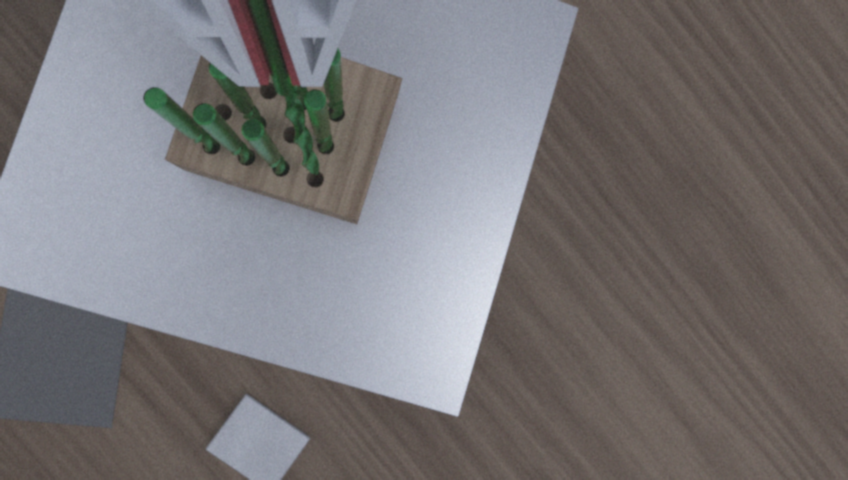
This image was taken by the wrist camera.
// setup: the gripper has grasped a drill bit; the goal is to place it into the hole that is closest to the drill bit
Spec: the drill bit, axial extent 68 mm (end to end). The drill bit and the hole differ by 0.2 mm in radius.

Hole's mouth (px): (315, 179)
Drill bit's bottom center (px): (311, 168)
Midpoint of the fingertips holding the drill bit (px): (281, 73)
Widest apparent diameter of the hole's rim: 18 px
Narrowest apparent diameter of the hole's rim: 17 px
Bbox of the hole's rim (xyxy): [306, 170, 323, 187]
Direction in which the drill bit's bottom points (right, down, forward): [-0.03, 0.36, 0.93]
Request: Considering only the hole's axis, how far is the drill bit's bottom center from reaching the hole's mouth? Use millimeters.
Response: Can't tell exactly from nearly end-on: probably 2 to 21 mm. A side view would settle it.
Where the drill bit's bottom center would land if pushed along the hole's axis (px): (315, 176)
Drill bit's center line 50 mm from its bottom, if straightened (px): (294, 127)
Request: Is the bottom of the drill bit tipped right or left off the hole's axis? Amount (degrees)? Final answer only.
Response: Right, 5°
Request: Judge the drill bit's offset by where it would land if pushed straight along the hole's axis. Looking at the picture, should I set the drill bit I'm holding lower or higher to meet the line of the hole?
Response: lower
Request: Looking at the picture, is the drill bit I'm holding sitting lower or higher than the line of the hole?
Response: higher
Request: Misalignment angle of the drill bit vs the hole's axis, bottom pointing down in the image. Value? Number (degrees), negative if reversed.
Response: 19
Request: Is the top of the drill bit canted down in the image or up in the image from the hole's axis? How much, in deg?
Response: Up, 19°
